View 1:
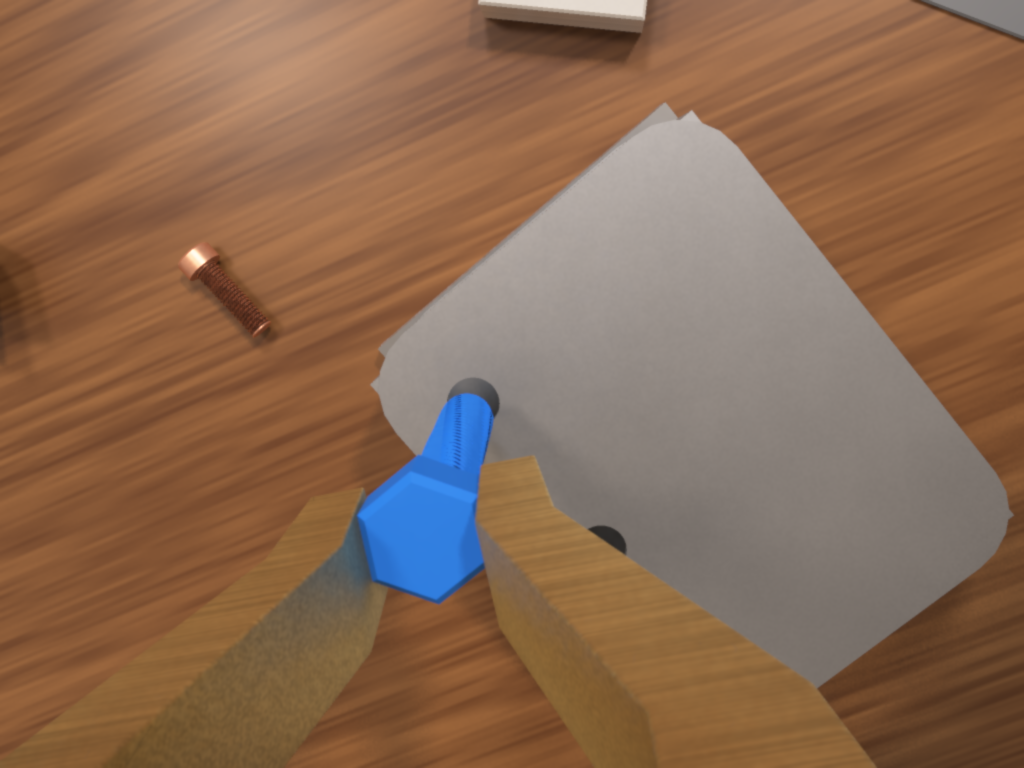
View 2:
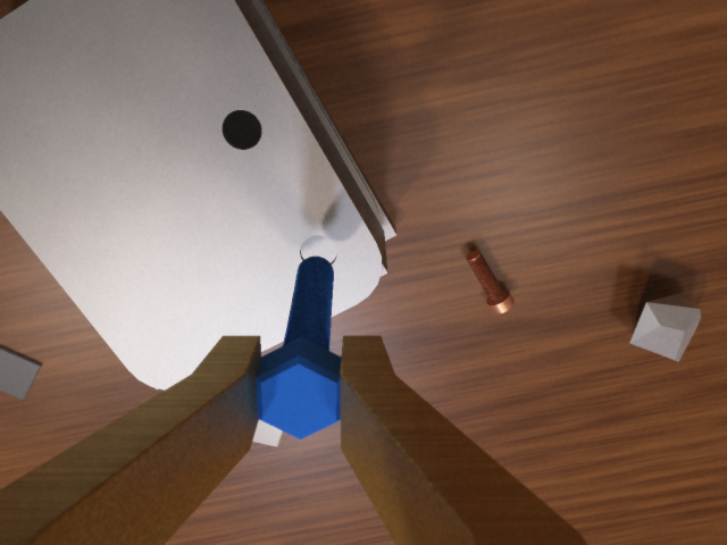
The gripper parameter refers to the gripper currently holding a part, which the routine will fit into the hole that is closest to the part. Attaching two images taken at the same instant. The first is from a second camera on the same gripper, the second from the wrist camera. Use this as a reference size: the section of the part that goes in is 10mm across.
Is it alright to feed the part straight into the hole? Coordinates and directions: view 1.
Yes. It's lined up and straight, so slide it straight in.
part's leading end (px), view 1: (467, 418)
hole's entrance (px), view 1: (473, 403)
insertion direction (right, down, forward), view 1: [0.02, -0.18, 0.98]
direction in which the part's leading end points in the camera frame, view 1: [0.03, -0.21, 0.98]
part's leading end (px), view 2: (315, 272)
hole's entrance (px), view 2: (318, 252)
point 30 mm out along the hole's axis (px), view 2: (311, 298)
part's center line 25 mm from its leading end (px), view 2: (310, 312)
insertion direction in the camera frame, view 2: [0.00, -0.40, 0.92]
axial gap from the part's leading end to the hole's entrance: 14 mm
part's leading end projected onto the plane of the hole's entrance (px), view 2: (318, 253)
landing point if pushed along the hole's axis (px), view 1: (472, 403)
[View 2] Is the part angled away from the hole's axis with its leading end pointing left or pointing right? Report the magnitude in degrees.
1° left
